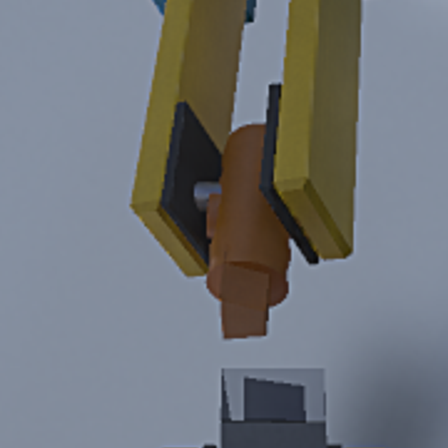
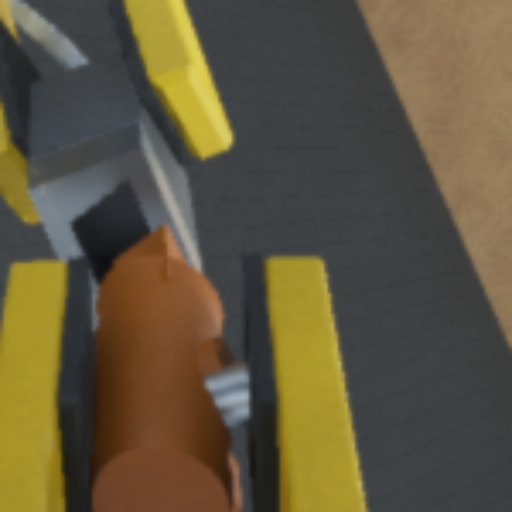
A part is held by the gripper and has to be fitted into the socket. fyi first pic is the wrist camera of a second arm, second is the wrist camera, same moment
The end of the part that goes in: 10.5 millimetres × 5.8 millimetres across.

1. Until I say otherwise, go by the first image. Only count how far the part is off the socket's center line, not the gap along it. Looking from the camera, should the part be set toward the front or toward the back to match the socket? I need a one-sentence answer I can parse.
It should be set toward the back.
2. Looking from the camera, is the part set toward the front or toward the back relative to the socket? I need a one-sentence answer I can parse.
It is set toward the front.
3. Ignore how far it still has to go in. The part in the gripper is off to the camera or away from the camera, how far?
To the camera, 0.8 mm.
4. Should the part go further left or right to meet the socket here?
right
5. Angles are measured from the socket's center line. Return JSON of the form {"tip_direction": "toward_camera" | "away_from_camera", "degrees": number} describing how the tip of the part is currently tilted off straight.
{"tip_direction": "toward_camera", "degrees": 2}
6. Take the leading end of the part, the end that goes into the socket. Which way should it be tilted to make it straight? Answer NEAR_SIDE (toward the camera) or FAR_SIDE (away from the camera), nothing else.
FAR_SIDE
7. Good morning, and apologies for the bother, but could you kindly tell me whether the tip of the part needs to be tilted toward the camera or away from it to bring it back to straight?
Away
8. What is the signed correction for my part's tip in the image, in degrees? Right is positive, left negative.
4°
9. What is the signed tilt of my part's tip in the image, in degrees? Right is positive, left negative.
-4°
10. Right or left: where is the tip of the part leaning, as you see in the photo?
left
